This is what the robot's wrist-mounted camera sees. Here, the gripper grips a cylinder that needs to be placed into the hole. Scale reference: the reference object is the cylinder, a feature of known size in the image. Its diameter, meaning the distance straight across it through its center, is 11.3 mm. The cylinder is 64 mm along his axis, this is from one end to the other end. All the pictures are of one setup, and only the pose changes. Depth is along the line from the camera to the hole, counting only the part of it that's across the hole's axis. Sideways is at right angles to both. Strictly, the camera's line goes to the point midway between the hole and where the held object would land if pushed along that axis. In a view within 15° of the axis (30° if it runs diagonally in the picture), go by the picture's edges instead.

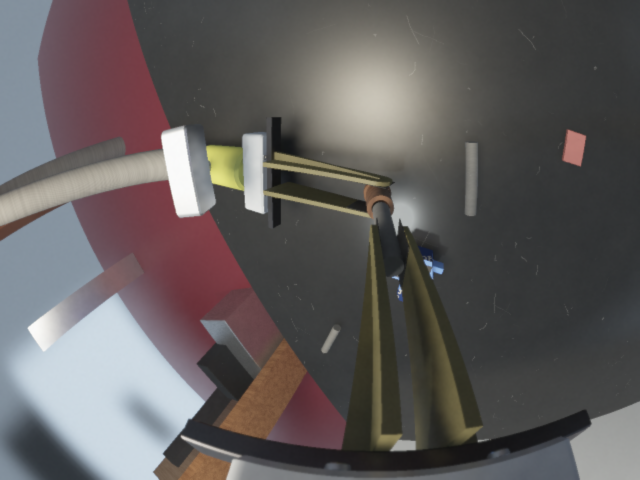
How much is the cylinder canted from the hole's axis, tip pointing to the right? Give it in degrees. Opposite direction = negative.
0.0
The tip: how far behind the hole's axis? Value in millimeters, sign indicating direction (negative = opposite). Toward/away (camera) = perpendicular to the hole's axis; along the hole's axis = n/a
0.0

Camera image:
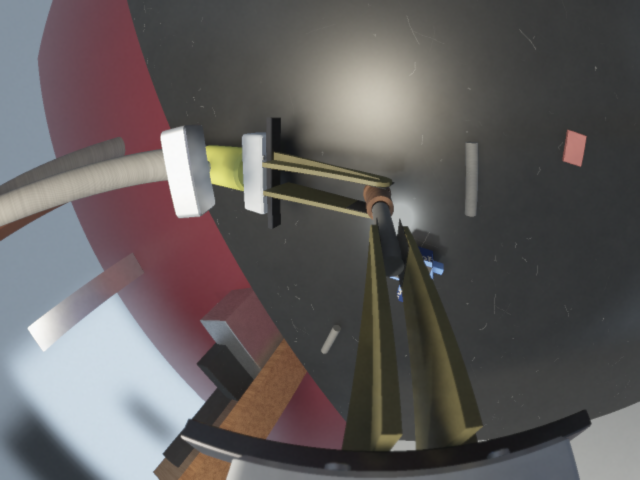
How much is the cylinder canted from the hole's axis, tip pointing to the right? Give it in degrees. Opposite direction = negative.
-0.3
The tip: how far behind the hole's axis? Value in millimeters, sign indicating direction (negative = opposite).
0.0

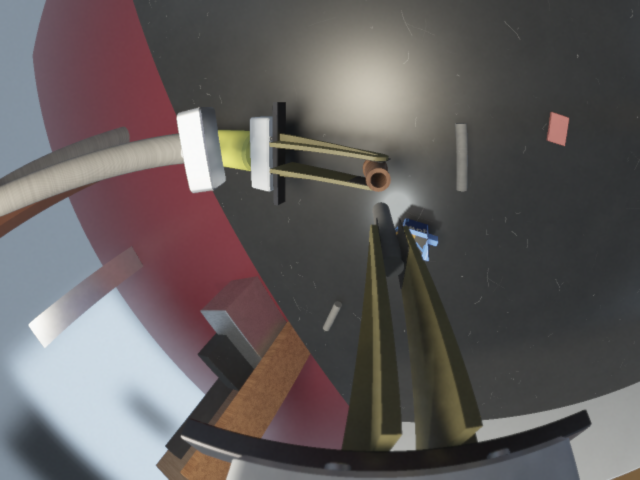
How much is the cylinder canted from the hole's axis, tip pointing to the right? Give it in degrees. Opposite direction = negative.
0.2
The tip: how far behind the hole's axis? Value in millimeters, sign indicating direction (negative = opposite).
10.5

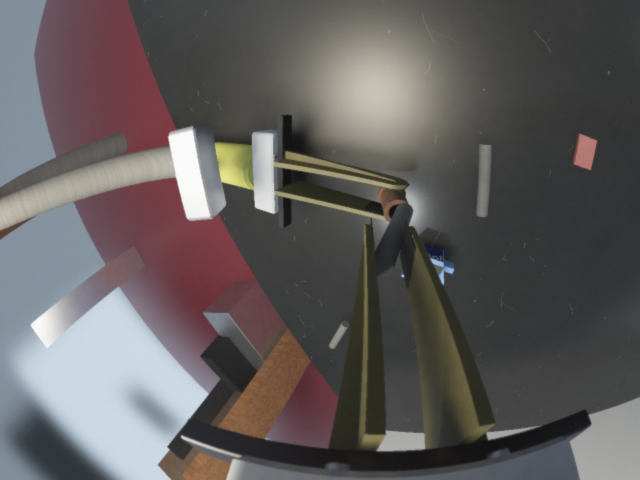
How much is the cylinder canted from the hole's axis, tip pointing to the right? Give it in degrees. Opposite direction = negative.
16.5
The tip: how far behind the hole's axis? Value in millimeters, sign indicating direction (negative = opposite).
-0.5

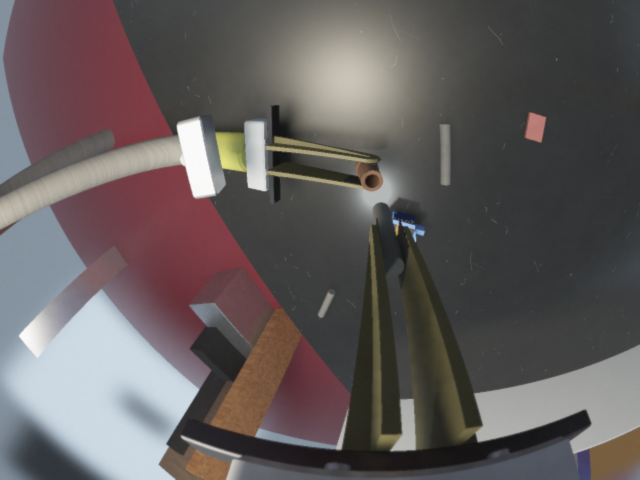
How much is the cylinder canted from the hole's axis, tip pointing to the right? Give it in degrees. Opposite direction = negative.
3.4
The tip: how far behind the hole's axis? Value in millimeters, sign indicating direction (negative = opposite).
0.4

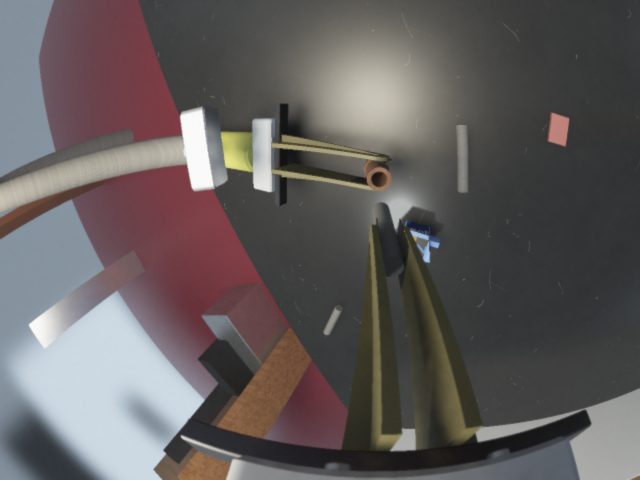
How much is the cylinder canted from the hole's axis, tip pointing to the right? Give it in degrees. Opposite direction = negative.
0.0
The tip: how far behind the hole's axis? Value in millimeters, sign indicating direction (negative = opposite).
11.7

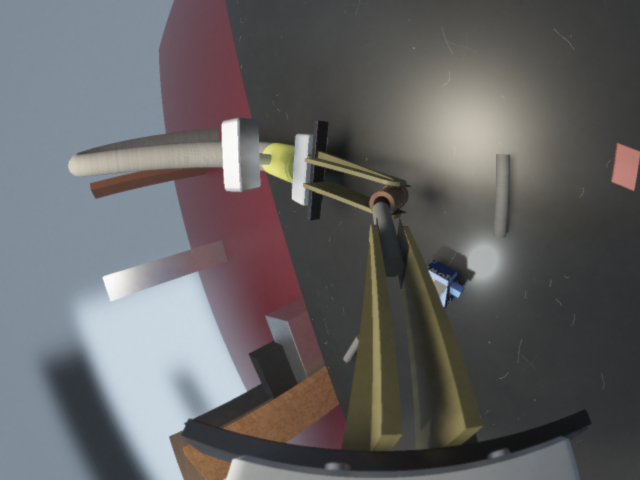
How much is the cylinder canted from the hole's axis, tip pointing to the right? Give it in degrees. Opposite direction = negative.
-23.8
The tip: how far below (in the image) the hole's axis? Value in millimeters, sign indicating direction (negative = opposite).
1.9

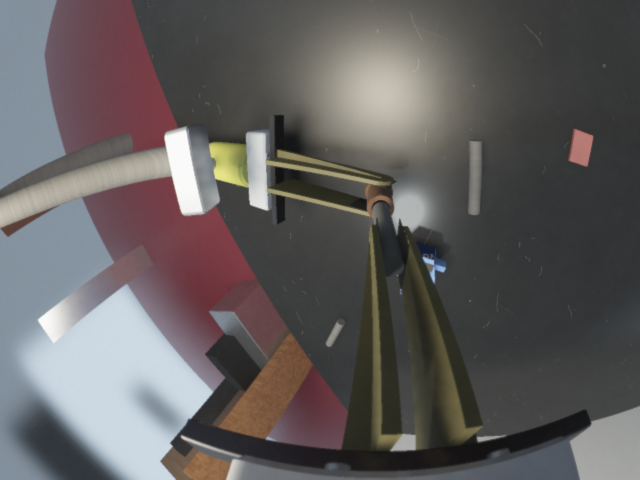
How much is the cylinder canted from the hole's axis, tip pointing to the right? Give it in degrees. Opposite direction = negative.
-2.4
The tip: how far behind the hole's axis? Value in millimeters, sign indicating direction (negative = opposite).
-0.1
